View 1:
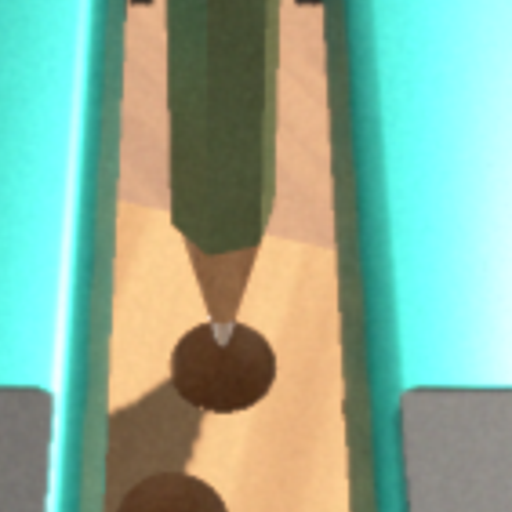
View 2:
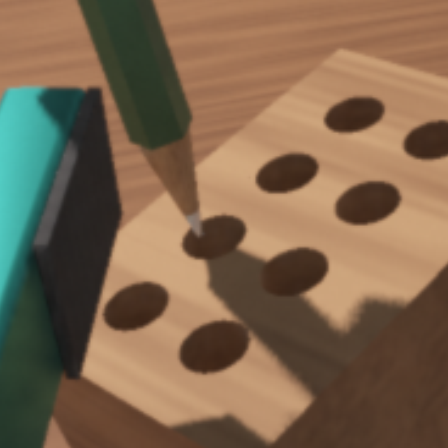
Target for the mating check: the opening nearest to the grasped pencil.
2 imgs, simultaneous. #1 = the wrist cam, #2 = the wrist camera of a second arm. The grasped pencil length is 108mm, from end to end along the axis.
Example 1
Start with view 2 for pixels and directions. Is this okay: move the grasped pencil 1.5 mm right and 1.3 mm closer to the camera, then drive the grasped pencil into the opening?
Yes. It's already straight, so go ahead.
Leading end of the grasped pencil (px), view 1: (222, 341)
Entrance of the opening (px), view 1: (223, 365)
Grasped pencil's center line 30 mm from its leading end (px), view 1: (223, 73)
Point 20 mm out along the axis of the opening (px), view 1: (223, 195)
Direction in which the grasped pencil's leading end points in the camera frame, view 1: [0.00, 0.78, 0.63]
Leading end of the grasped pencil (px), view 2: (199, 234)
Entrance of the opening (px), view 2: (214, 236)
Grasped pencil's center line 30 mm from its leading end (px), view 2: (121, 18)
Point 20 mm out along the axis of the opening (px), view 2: (164, 97)
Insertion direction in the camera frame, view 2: [0.18, 0.76, 0.62]
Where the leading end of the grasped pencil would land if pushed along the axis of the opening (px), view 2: (200, 235)
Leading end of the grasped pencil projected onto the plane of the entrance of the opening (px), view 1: (222, 342)
